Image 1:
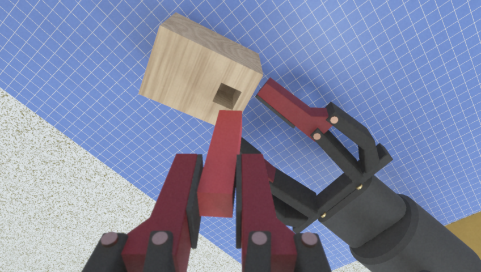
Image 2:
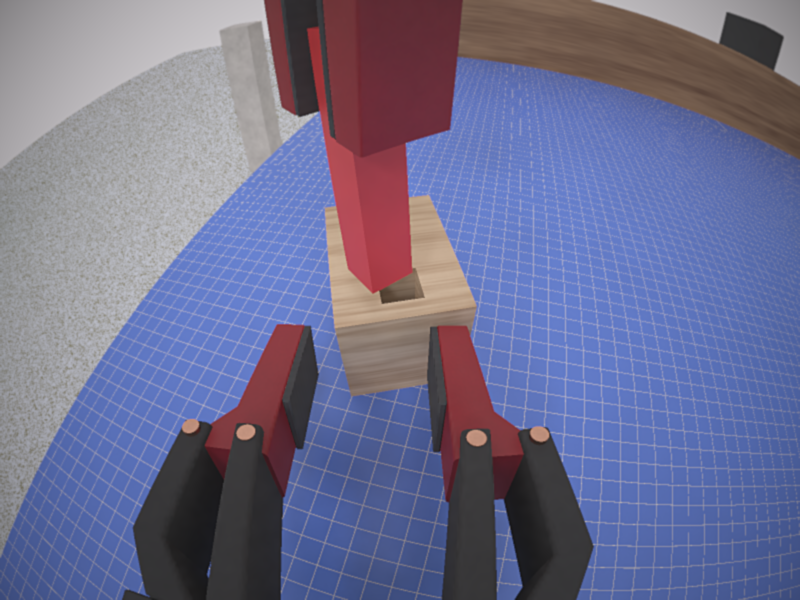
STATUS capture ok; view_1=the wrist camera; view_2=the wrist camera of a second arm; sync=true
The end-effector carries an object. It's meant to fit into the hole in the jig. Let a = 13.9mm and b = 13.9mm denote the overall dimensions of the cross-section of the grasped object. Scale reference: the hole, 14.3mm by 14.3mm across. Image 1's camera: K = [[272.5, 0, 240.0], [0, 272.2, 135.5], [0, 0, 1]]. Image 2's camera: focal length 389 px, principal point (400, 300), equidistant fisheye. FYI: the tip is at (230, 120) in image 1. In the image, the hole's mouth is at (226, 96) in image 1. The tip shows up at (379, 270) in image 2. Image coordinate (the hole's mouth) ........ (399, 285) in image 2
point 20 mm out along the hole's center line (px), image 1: (225, 111)
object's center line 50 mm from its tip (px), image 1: (221, 173)
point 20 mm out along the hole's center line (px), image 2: (398, 239)
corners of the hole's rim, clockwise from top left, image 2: (375, 273), (415, 267), (424, 297), (381, 304)
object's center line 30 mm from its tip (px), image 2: (368, 181)
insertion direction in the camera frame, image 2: [0.01, 0.66, 0.75]
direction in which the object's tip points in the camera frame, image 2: [0.06, 0.70, 0.72]
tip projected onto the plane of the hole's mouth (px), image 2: (381, 302)
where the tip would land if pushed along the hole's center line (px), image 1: (231, 109)
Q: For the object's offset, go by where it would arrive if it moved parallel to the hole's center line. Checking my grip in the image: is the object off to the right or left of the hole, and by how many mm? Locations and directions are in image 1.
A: Right, 4 mm
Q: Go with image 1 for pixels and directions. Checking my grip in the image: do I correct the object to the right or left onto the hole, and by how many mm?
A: Left, 4 mm
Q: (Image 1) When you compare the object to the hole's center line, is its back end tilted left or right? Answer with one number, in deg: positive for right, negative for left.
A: -4
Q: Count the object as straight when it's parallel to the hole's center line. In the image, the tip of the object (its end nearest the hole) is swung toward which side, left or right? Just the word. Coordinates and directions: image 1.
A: right
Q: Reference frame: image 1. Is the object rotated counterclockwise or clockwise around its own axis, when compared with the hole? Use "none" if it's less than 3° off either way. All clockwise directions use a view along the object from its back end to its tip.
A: counterclockwise
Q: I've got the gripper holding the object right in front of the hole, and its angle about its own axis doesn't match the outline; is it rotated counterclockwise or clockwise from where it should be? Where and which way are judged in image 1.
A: It's rotated 26° counterclockwise from where it should be.
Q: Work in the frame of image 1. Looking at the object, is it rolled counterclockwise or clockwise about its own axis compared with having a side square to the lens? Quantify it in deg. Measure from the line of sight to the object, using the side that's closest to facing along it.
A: counterclockwise, 10°
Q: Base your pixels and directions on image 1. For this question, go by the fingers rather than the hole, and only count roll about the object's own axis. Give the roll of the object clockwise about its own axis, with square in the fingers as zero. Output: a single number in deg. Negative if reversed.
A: 0
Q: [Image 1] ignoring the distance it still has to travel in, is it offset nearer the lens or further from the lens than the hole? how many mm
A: further from the lens, 9 mm
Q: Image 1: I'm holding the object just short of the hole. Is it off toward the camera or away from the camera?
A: It's off away from the camera.
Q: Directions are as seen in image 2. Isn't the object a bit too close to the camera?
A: Yes
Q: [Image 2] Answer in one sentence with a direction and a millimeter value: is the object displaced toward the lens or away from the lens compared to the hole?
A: It is displaced 7 mm toward the lens.
